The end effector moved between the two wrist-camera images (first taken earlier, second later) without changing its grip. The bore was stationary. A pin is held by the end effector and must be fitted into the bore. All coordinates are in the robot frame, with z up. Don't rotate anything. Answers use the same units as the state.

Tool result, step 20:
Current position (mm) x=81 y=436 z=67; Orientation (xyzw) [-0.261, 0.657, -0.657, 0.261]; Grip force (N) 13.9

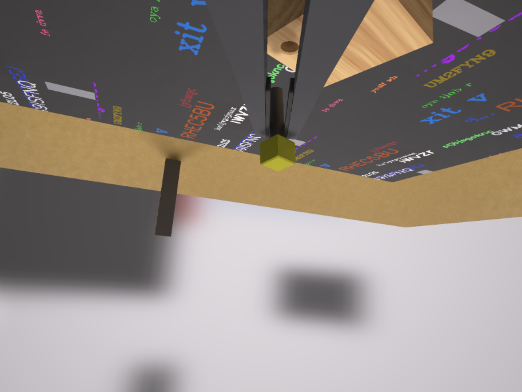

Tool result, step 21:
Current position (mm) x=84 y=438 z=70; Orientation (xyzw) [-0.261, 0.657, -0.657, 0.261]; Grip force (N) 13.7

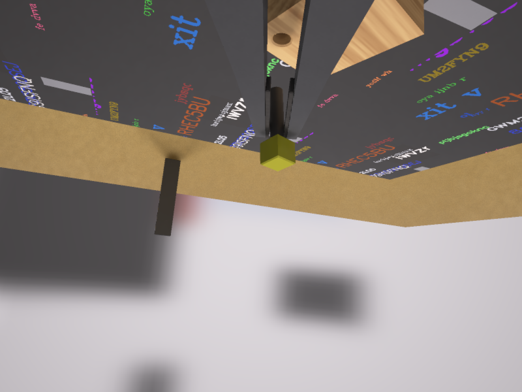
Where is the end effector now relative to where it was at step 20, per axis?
x=3 y=2 z=3
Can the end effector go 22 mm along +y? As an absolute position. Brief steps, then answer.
Now at x=84 y=438 z=70
Move by x=0 y=22 z=0
x: 84 + 0 = 84
y: 438 + 22 = 460
z: 70 + 0 = 70
Answer: x=84 y=460 z=70
